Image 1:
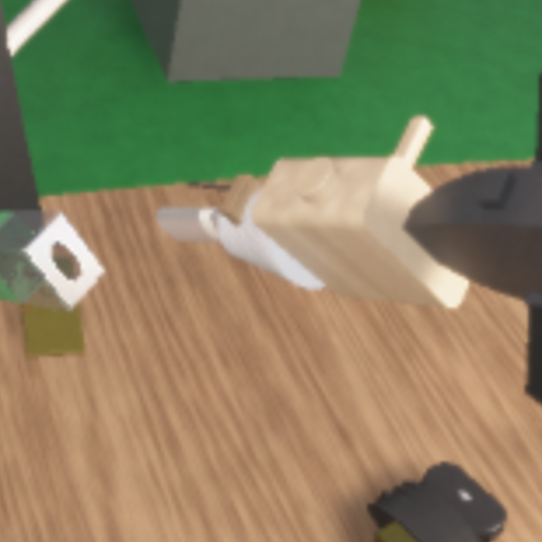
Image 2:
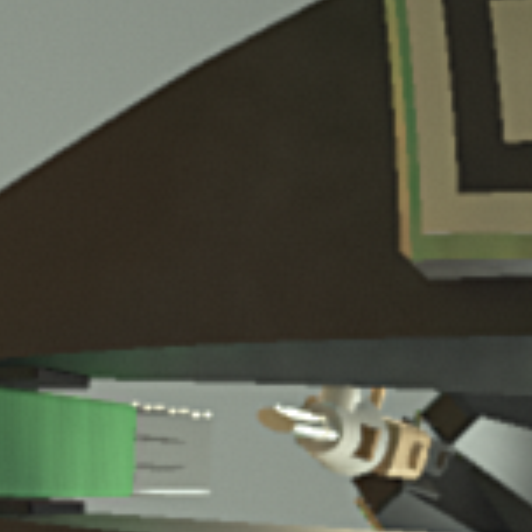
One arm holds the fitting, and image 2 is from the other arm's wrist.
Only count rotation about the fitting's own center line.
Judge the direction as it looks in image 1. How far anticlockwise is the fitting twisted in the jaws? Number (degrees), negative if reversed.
-30.9
